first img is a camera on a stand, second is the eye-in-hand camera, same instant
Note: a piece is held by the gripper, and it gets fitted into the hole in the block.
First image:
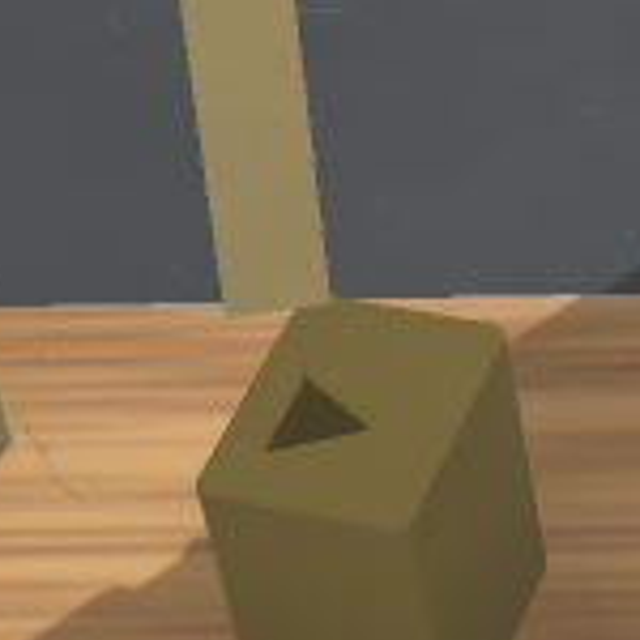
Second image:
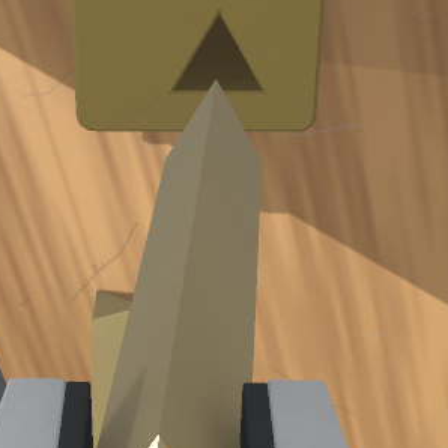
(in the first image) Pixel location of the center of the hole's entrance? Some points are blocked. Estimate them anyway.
x=311, y=417
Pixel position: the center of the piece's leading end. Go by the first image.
x=276, y=293
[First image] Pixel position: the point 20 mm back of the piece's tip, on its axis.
x=261, y=186
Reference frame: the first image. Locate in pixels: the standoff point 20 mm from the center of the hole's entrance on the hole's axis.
x=289, y=320
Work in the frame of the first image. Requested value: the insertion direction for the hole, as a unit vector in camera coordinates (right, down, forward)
[0.04, 0.78, 0.63]
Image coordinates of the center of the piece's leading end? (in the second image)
x=214, y=132
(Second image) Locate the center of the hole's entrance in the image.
x=218, y=66
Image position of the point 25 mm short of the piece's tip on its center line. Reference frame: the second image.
x=204, y=198
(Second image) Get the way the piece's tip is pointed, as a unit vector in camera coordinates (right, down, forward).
[0.09, -0.51, 0.85]
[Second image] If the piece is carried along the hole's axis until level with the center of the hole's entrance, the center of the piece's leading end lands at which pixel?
x=213, y=76
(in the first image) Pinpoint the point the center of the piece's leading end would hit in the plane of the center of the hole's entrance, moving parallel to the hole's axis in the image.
x=303, y=411
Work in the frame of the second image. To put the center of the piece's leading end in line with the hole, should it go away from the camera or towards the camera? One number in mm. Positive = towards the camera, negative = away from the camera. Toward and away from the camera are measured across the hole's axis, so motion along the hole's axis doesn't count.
1.6
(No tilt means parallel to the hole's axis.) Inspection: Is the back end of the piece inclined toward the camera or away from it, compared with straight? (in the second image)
The back end is inclined 3° toward the camera.
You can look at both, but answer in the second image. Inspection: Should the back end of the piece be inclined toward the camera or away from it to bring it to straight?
The back end should be inclined 3° away from the camera.
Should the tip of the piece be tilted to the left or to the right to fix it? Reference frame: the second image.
The tip should be tilted to the left.
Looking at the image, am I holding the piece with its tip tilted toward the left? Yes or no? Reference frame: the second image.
No
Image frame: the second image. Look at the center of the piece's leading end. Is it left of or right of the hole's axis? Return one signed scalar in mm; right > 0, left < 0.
-0.9
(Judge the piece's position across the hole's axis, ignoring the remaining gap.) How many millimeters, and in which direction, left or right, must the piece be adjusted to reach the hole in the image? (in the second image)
0.9 mm, right
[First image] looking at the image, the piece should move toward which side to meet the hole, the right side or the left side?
the right side
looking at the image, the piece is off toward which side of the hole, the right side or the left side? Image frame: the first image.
the left side
